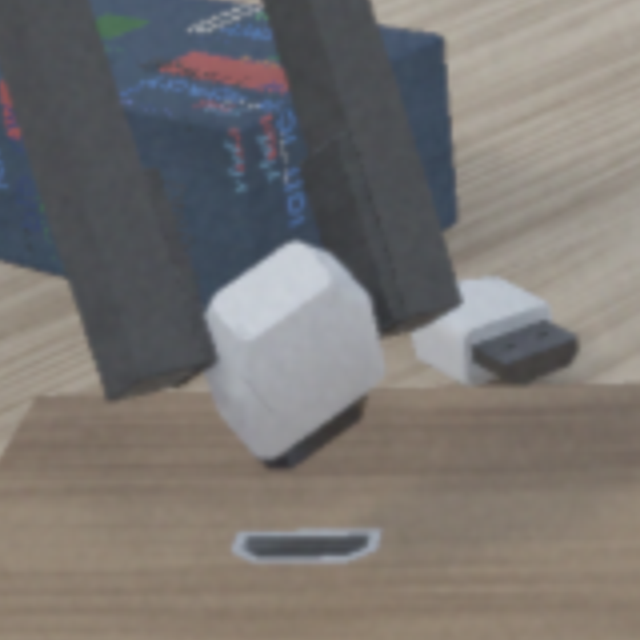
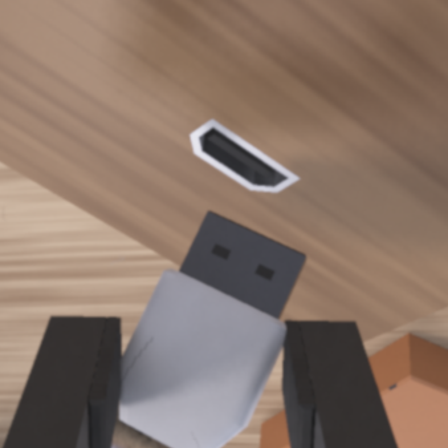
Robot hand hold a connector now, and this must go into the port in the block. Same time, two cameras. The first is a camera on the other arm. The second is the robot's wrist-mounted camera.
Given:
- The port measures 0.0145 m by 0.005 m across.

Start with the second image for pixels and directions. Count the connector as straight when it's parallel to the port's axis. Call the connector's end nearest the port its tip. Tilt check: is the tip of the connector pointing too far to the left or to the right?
right

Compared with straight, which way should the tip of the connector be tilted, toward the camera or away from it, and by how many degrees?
Away from the camera, 29°

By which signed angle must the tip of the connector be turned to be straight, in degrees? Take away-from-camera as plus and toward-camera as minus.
+29°

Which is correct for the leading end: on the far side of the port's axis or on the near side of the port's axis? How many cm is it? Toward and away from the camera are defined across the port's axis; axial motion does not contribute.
near side, 0.07 cm

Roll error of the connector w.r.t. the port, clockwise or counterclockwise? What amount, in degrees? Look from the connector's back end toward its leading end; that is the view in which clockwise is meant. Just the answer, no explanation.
counterclockwise, 41°
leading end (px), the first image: (315, 432)
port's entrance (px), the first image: (304, 546)
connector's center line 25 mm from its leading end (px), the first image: (277, 308)
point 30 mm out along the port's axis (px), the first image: (272, 296)
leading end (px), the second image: (258, 234)
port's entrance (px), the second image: (239, 160)
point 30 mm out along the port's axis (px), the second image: (219, 351)
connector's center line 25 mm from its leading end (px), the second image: (174, 414)
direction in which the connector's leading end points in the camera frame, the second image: [0.44, -0.88, 0.19]
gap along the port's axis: 1.29 cm
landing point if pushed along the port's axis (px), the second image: (264, 159)
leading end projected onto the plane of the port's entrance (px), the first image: (327, 534)
